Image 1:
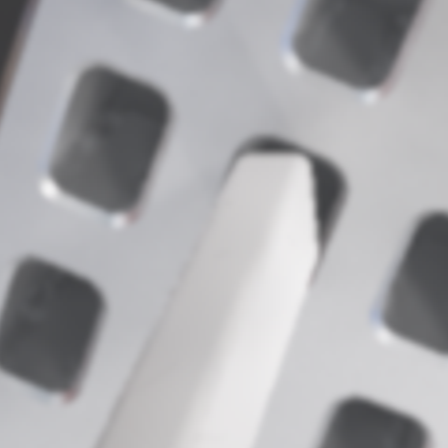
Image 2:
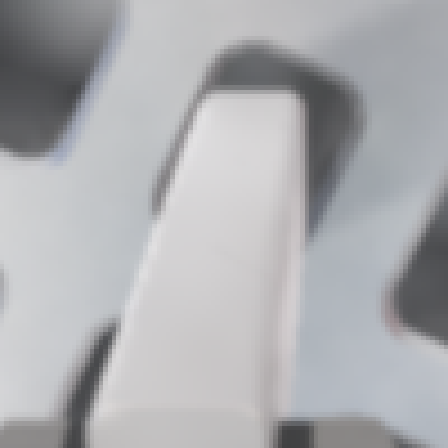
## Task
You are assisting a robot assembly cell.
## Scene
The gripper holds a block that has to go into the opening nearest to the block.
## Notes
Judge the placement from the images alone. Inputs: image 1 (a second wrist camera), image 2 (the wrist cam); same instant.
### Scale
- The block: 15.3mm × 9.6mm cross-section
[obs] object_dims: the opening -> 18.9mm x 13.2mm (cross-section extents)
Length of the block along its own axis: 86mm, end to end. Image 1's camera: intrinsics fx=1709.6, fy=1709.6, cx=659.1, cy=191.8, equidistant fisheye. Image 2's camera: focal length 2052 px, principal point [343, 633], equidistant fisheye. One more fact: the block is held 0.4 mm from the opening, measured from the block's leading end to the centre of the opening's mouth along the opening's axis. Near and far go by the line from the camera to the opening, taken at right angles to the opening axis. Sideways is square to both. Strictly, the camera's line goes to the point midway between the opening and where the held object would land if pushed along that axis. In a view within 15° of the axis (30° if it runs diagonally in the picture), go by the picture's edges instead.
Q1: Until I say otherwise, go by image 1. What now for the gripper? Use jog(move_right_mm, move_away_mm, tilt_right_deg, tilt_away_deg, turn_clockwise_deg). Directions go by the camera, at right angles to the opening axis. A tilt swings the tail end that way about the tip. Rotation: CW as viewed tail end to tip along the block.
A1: jog(0.1, 1.2, -1, -1, 25)

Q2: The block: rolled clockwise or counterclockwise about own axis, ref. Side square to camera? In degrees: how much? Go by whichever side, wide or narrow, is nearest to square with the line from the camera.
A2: 26 degrees counterclockwise

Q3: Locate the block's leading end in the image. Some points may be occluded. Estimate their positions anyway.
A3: [276, 210]

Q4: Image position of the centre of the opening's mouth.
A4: [274, 217]

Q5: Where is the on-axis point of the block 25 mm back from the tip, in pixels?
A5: [238, 299]

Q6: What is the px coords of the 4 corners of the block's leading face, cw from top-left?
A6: [234, 155], [309, 154], [318, 265], [245, 265]

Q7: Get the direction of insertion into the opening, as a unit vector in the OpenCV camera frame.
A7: [-0.01, -0.37, 0.93]

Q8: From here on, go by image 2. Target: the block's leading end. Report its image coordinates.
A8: [252, 172]

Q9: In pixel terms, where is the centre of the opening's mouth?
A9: [258, 159]

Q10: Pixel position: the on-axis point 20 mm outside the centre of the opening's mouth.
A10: [251, 218]

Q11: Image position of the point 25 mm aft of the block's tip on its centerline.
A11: [238, 242]

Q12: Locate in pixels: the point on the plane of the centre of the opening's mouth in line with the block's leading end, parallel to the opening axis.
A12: [252, 170]

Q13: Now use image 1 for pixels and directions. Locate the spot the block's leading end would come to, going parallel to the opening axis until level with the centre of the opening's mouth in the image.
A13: [277, 209]

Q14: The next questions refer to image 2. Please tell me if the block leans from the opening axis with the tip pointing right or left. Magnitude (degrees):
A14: 1 degree right

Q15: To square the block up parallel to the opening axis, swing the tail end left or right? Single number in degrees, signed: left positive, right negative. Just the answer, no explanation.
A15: -1

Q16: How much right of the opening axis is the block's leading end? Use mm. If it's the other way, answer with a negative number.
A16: -0.5
